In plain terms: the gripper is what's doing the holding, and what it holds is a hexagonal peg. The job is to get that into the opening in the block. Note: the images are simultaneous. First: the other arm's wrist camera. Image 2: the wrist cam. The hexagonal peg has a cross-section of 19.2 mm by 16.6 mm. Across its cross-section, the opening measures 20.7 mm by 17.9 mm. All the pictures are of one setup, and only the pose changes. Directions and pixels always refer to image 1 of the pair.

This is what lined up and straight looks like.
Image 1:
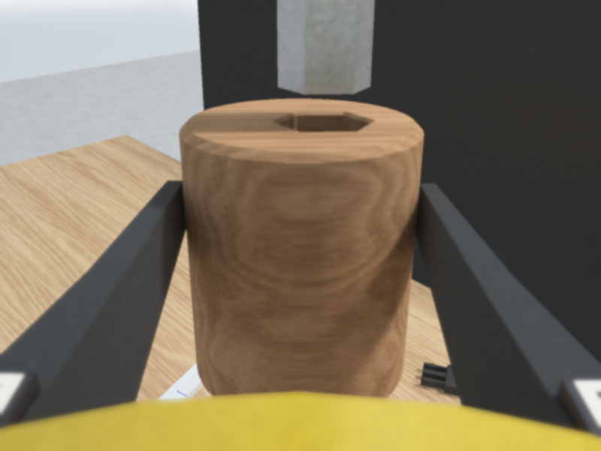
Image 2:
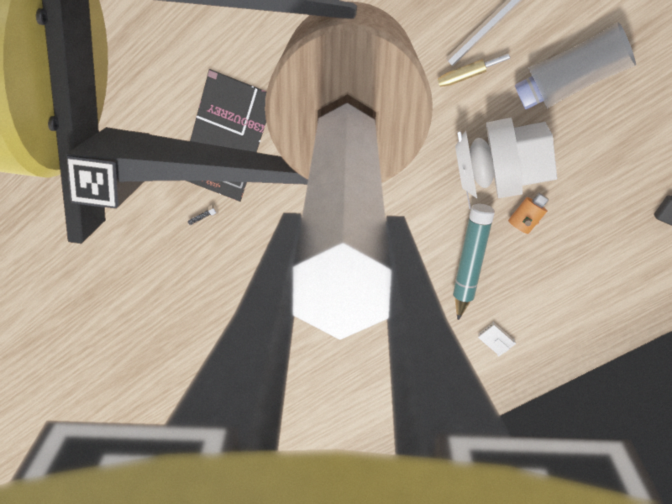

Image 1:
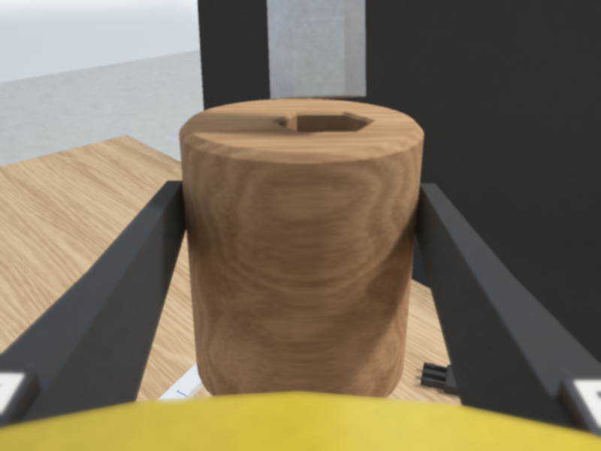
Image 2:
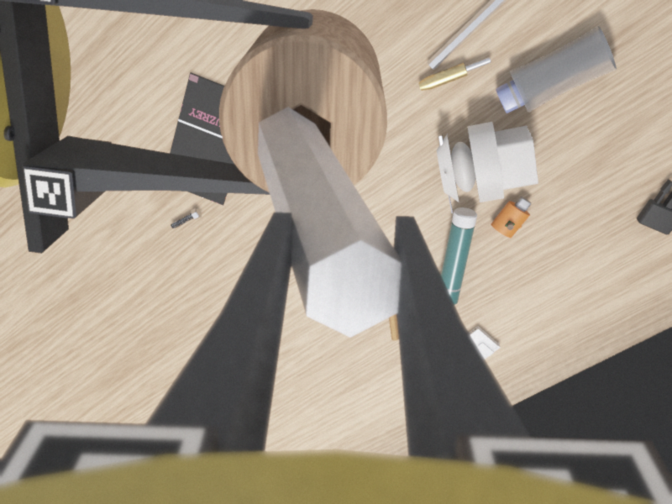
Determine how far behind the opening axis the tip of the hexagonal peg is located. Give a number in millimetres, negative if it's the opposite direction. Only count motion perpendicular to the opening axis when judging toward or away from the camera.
-4.1
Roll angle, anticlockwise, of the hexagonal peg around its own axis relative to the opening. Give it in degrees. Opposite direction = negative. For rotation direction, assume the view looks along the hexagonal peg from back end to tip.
-3
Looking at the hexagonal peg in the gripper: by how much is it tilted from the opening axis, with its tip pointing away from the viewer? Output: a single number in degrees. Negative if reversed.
-12
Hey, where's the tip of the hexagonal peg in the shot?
(318, 97)
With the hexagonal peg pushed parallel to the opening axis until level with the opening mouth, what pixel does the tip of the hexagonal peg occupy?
(317, 125)

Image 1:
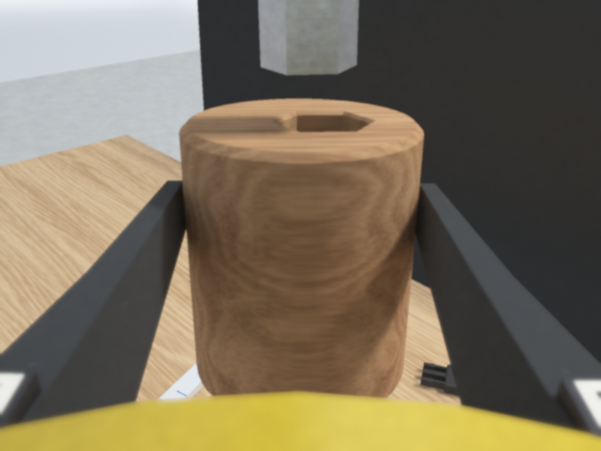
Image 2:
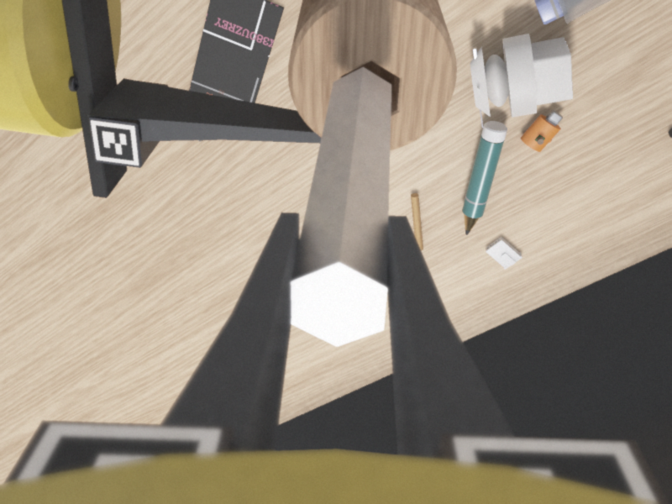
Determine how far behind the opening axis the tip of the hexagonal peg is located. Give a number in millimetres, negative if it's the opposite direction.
-2.9
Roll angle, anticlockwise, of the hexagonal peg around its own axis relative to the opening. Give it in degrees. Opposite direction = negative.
0
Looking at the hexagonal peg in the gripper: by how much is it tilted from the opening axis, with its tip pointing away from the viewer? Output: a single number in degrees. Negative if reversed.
3
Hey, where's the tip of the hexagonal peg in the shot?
(308, 65)
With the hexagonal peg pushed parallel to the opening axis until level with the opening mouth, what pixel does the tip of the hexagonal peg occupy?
(308, 123)
